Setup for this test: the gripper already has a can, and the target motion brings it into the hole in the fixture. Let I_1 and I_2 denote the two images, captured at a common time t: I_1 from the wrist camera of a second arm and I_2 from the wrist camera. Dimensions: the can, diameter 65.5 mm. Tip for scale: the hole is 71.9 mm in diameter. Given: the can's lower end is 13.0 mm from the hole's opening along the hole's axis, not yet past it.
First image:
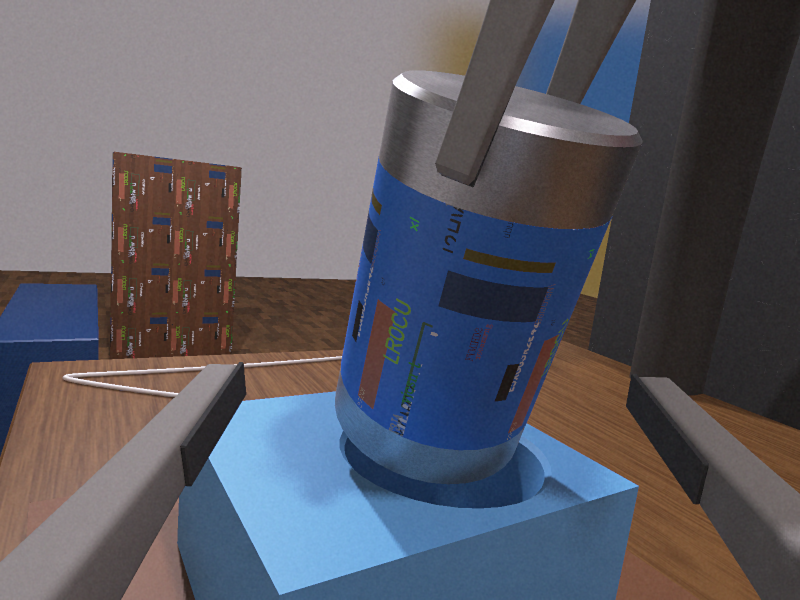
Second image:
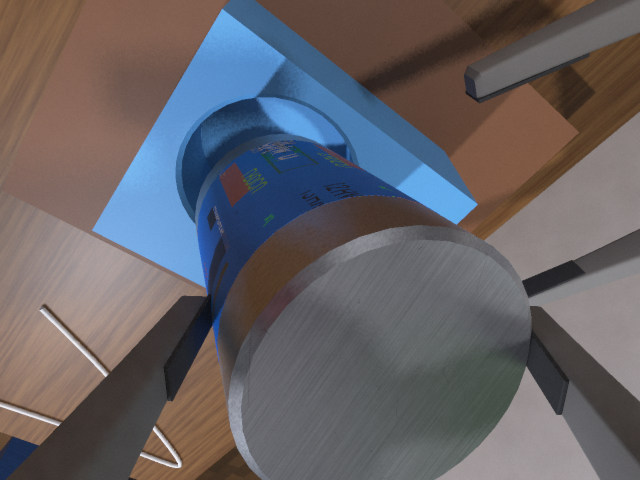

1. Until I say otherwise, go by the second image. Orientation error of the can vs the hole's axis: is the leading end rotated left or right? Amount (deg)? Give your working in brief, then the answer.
Leading end at (279, 216)
50 mm back along its center line: (314, 266)
If it were straight, that would be at (273, 298)
The difference has a component of 37.1 px right
At about 3.24 px/mm, that's 37.1 / 3.24 = 11.5 mm
Its rear end leans asin(11.5 / 50) = 13° that way, so its leading end points left
Answer: Left, 13°
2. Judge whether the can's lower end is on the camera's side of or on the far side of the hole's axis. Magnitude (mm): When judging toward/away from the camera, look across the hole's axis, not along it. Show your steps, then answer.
The second image: leading end at (279, 216), hole at (269, 185)
The first image: leading end at (426, 414), hole at (444, 449)
Let g be the gap along the axis, d the offset away from the second image's camera, and s the offset to the right in the second image
s ≈ 5.4 mm
In the second image it looks 11.6 mm out along the axis: 0.46 g + 0.89 d - 0.03 s = 11.6
In the first image it looks 10.6 mm out along the axis: 0.91 g + 0.15 d - 0.39 s = 10.6
Solving: g = 12.9 mm, d = 6.6 mm
Answer: Far side, 6.6 mm
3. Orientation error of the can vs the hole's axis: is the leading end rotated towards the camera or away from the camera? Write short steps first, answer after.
Leading end at (279, 216)
50 mm back along its center line: (314, 266)
If it were straight, that would be at (273, 298)
The difference has a component of 29.9 px towards the camera
At about 2.53 px/mm, that's 29.9 / 2.53 = 11.8 mm
Its rear end leans asin(11.8 / 50) = 14° that way, so its leading end points away from the camera
Answer: Away
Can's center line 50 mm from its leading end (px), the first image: (461, 293)
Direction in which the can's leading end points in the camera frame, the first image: [-0.20, 0.85, 0.48]
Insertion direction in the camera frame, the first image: [-0.11, 0.98, 0.18]
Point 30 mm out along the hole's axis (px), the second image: (264, 223)
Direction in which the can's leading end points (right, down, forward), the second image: [-0.31, -0.35, 0.88]
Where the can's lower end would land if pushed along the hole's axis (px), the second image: (280, 200)
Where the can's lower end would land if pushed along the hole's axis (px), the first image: (421, 448)
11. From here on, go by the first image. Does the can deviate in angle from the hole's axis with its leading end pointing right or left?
Left
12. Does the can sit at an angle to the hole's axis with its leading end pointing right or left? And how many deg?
Left, 8°
